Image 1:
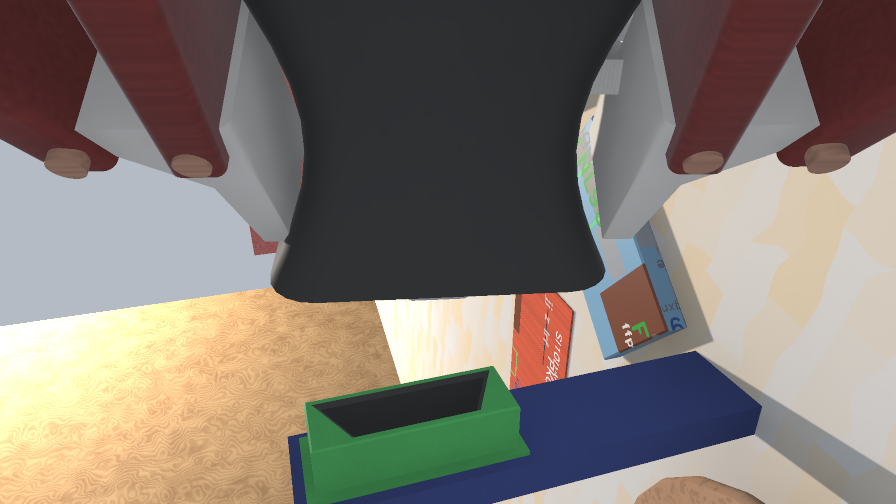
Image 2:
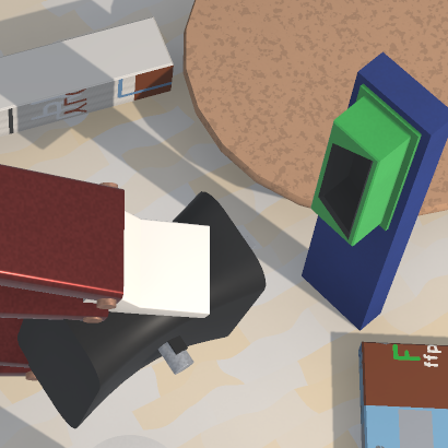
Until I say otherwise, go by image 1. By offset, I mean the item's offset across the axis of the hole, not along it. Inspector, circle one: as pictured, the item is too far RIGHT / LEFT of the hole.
Right

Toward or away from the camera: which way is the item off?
Toward the camera

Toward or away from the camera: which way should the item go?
Away from the camera

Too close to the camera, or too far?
Too close.

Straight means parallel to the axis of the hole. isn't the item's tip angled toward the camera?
no

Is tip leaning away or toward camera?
away

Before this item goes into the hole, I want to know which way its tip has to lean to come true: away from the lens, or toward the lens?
Toward the lens

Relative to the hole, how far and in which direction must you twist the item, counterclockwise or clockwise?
Twist it 11° counterclockwise.
